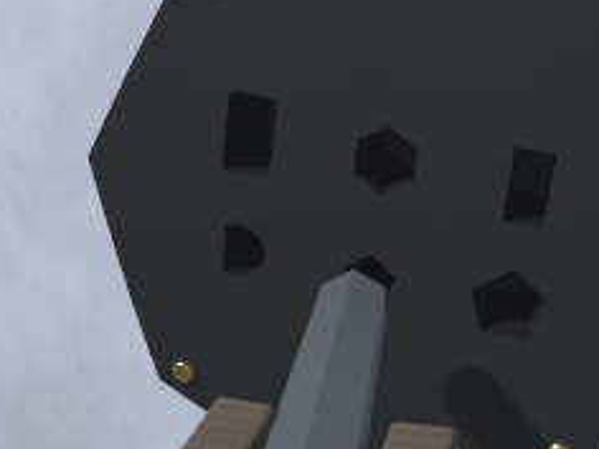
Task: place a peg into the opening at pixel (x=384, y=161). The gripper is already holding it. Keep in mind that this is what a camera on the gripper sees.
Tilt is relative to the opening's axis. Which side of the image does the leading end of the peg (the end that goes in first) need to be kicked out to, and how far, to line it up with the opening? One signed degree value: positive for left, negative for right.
-8.1°
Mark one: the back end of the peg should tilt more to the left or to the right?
left
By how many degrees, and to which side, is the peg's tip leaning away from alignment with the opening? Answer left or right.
8.1 degrees, left
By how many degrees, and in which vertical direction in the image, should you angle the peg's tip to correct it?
1.6° down
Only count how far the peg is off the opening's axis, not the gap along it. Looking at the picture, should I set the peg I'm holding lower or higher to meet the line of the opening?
higher
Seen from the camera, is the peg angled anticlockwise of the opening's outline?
Yes
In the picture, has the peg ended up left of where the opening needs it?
Yes
